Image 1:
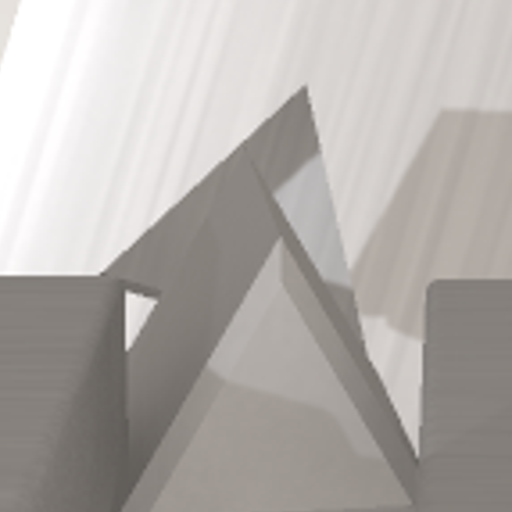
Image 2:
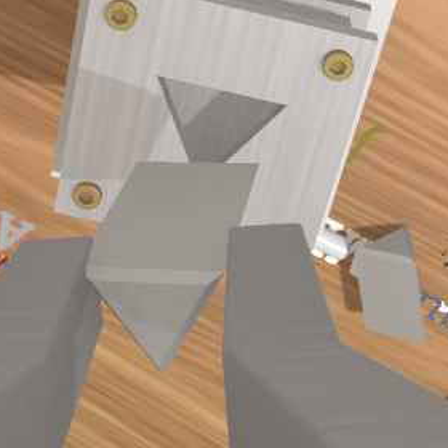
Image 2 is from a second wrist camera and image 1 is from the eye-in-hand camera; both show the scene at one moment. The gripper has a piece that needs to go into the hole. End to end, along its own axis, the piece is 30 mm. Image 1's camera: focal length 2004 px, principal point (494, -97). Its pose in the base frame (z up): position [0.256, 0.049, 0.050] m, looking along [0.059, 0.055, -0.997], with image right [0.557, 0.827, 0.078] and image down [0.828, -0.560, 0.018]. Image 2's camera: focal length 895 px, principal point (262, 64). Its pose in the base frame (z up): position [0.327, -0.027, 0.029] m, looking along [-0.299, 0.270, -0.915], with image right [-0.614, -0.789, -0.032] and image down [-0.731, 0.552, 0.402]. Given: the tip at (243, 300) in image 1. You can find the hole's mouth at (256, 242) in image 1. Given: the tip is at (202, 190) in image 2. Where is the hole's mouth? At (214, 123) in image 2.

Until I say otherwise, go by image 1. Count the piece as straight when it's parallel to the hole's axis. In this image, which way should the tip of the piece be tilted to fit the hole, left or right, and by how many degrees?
Right, 7 degrees
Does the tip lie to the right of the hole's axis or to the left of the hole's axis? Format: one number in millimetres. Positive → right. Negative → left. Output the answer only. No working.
0.0
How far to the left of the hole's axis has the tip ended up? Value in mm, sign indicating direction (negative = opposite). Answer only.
0.0
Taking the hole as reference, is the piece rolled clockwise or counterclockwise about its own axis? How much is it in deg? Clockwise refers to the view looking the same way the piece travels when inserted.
17 degrees counterclockwise
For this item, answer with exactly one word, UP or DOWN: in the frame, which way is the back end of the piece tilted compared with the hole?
DOWN
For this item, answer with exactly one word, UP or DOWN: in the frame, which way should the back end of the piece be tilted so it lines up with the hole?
UP
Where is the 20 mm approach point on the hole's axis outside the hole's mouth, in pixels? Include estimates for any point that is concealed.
(244, 296)
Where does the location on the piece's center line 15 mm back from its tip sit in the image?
(260, 361)
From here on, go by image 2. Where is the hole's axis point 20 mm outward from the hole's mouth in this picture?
(203, 184)
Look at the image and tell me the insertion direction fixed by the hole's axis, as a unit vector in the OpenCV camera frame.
[0.03, -0.40, 0.92]
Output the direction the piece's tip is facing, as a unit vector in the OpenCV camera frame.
[0.15, -0.37, 0.92]
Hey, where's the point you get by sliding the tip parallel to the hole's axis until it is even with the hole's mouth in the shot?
(214, 124)
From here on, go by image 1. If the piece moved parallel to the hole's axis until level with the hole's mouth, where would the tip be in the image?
(256, 241)
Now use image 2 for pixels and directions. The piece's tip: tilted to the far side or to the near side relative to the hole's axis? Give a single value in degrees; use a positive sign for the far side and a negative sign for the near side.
+1
